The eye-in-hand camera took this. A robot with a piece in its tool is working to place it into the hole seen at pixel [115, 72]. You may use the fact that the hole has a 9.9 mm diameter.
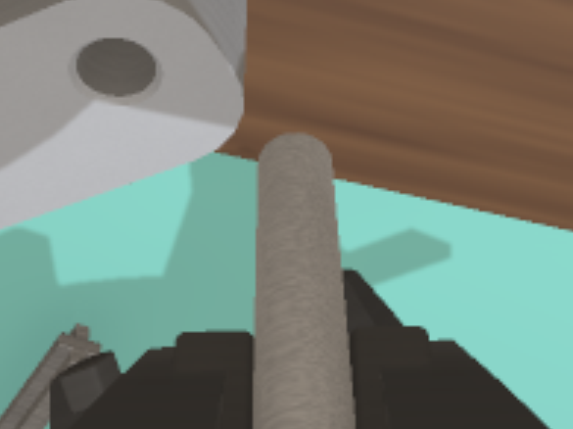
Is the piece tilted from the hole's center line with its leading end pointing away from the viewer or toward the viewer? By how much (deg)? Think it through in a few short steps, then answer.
Leading end at [294, 165]
30 mm back along its center line: [301, 345]
If it were straight, that would be at [299, 402]
The difference has a component of 47.0 px toward the viewer
At about 6.06 px/mm, that's 47.0 / 6.06 = 7.8 mm
Its back end leans asin(7.8 / 30) = 15° that way, so its leading end points away from the viewer
Answer: Away, 15°

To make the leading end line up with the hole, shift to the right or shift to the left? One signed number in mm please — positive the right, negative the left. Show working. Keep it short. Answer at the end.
Leading end at [294, 165], hole at [115, 72]
Gap along the axis ≈ 11.2 mm
Pushed straight in, it lands at [293, 97]
Its miss has a component of 179.5 px to the right
Scale that way ≈ 8.04 px/mm
Offset = 179.5 / 8.04 = 22.3 mm
Answer: -22.3

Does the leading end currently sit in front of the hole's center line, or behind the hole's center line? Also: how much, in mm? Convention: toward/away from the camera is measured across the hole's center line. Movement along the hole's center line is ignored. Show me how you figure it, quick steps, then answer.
Leading end at [294, 165], hole at [115, 72]
Gap along the axis ≈ 11.2 mm
Pushed straight in, it lands at [293, 97]
Its miss has a component of 13.9 px away from the viewer
Scale that way ≈ 5.78 px/mm
Offset = 13.9 / 5.78 = 2.4 mm
Answer: Behind, 2.4 mm
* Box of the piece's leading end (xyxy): [257, 133, 332, 196]
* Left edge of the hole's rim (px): [75, 70]
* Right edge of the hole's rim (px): [155, 75]
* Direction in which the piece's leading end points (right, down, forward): [-0.03, -0.37, 0.93]
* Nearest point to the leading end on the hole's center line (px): [104, 140]
